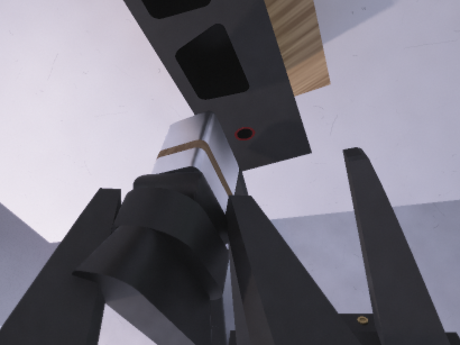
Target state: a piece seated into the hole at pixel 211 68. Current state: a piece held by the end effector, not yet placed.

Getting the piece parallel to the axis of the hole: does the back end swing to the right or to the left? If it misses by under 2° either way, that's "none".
right
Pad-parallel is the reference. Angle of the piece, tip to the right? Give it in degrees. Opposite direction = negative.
15
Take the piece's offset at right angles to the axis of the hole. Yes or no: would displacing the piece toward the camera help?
Yes
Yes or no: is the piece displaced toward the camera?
No
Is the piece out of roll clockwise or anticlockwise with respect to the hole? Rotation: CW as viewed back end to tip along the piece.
clockwise
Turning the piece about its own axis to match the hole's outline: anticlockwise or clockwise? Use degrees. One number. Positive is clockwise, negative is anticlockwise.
-2
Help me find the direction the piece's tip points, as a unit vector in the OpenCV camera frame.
[0.32, -0.73, 0.60]
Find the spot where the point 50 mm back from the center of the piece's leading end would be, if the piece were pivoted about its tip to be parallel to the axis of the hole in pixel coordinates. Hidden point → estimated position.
(212, 276)
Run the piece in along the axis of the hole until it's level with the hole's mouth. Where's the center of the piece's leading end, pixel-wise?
(201, 106)
